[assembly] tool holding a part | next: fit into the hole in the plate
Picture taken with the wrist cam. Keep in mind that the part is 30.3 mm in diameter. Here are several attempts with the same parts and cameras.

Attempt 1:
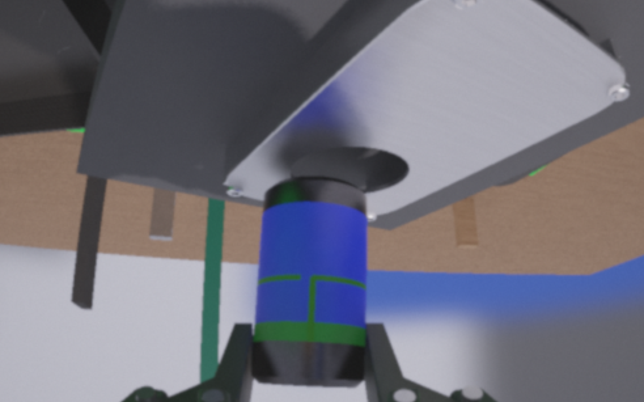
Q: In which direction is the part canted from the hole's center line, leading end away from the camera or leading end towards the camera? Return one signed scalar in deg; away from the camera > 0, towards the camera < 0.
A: 0
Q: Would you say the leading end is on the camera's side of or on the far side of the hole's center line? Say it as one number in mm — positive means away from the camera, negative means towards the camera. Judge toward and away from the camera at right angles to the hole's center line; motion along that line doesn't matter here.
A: +3.9
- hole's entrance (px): [349, 173]

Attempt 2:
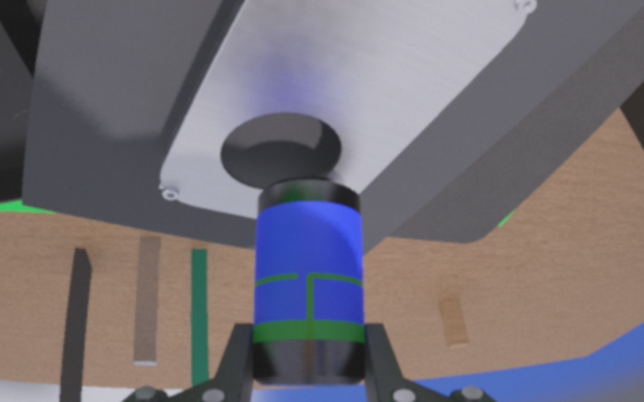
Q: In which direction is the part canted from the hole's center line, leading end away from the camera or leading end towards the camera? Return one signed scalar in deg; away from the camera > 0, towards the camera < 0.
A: -12
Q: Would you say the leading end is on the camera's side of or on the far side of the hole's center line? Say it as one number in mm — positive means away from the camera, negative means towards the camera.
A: +12.4
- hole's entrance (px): [281, 155]
